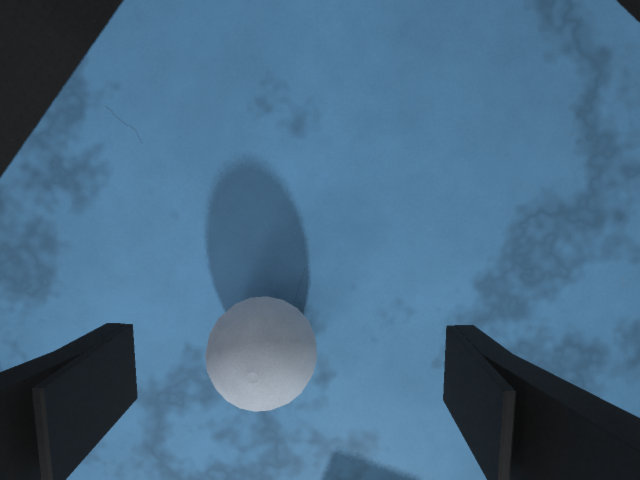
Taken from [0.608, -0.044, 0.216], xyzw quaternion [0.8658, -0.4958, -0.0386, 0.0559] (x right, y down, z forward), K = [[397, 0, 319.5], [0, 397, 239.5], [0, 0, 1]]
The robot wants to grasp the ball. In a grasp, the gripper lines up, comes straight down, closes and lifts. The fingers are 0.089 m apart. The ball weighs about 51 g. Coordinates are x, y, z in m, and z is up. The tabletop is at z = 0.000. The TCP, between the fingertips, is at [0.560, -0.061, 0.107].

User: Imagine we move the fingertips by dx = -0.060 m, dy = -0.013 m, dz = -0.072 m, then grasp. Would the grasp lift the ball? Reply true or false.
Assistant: false

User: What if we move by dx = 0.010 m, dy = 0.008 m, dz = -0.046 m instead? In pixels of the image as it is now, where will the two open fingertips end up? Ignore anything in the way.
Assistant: [183, 280] and [405, 281]

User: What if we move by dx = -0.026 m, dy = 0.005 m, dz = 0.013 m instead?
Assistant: [51, 454] and [389, 457]

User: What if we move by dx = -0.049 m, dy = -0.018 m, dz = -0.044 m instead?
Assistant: [170, 431] and [384, 432]

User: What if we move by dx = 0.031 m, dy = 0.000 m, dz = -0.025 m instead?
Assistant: [211, 254] and [471, 255]

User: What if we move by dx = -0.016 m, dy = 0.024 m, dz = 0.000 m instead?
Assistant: [39, 365] and [345, 367]

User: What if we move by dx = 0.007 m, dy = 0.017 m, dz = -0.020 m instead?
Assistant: [128, 294] and [394, 295]

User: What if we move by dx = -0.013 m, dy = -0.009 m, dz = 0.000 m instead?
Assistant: [143, 411] and [446, 413]
